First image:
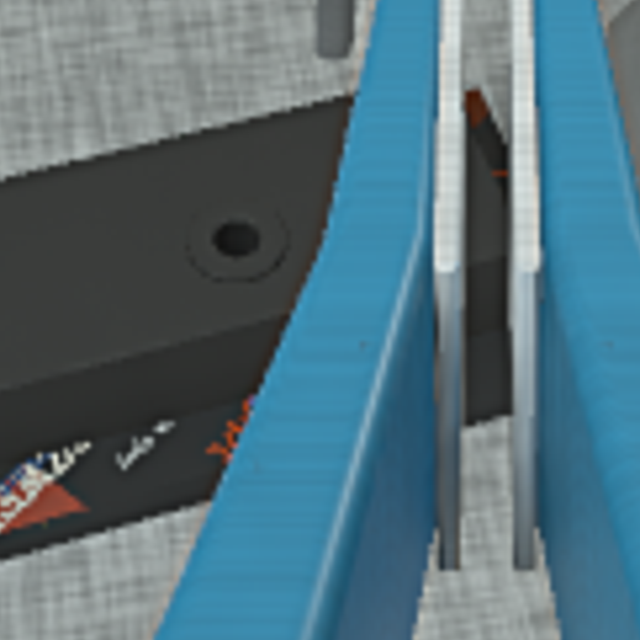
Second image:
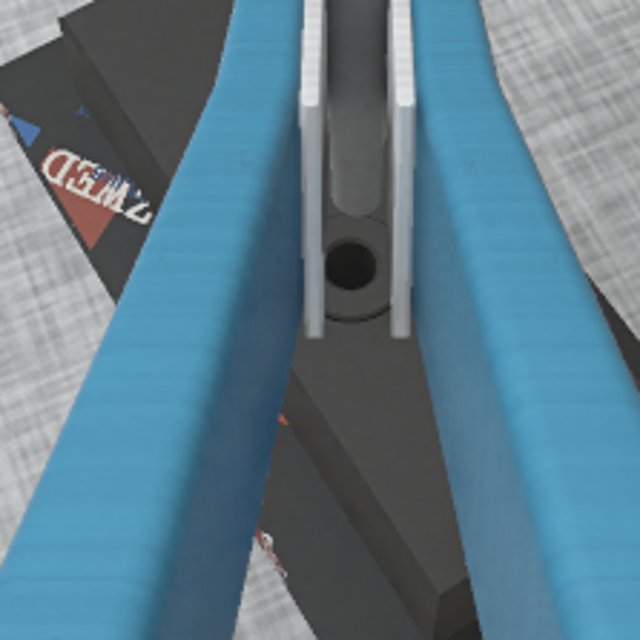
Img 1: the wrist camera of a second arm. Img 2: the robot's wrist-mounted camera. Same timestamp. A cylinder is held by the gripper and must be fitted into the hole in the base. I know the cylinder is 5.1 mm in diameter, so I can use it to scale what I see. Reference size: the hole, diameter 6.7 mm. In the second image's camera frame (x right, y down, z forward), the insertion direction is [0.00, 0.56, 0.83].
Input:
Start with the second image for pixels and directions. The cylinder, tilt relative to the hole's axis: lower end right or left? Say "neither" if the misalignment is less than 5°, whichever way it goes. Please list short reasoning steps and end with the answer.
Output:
Lower end at [356, 196]
30 mm back along its center line: [357, 44]
If it were straight, that would be at [357, 30]
The difference has a component of 0.0 px left
At about 11.68 px/mm, that's 0.0 / 11.68 = 0.0 mm
Its upper end leans asin(0.0 / 30) = 0° that way
Answer: neither
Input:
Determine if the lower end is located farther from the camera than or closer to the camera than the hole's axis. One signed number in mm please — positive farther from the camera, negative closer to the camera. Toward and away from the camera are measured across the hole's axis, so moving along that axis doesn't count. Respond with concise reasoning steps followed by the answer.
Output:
The second image: lower end at [356, 196], hole at [350, 264]
The first image: lower end at [333, 49], hole at [236, 236]
Let g be the gap along the axis, d the offset away from the second image's camera, and s the offset to the right in the second image
s ≈ 0.7 mm
In the second image it looks 6.8 mm out along the axis: 0.44 g + 0.9 d = 6.8
In the first image it looks 23.4 mm out along the axis: 0.59 g + 0.26 d + 0.76 s = 23.4
Solving: g = 45.2 mm, d = -14.5 mm
Answer: -14.5
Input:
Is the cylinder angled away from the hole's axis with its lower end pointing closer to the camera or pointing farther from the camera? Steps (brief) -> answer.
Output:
If it were straight, the cylinder would be seen about 28° from end-on
It's seen about 26° from end-on
Its upper end leans 28 - 26 = 2° closer to the camera, so its lower end points farther from the camera
Answer: farther
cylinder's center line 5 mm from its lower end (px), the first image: [334, 24]
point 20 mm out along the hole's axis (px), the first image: [231, 152]
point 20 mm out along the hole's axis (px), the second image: [350, 189]
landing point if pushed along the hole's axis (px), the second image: [356, 370]
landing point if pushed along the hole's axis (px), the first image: [332, 252]
